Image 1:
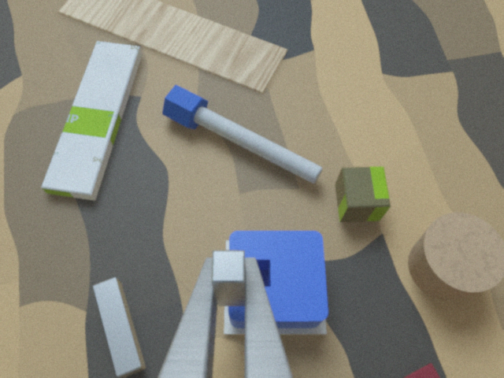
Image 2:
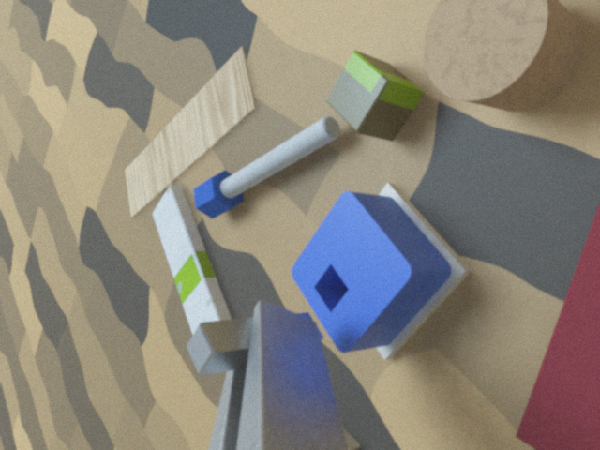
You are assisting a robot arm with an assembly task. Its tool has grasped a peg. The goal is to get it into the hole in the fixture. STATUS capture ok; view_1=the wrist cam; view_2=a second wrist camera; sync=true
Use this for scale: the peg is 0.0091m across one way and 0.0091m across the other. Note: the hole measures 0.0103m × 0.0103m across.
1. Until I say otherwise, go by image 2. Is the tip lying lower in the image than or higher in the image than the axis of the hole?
lower
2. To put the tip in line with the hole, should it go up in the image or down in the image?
up
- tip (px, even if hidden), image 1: (232, 293)
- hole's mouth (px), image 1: (256, 272)
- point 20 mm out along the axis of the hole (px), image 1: (258, 258)
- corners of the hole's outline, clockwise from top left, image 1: (242, 259), (270, 259), (270, 286), (242, 286)
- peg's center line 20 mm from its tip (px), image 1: (230, 279)
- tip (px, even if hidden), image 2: (309, 334)
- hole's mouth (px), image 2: (330, 288)
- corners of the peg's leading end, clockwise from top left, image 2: (309, 314), (323, 337), (309, 355), (296, 332)
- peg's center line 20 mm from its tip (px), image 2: (253, 342)
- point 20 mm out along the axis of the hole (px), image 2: (279, 290)
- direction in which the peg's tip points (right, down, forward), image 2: [0.74, 0.04, 0.67]
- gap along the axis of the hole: 9.0 mm
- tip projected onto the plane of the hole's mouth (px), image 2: (331, 331)
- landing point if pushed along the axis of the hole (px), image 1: (232, 298)
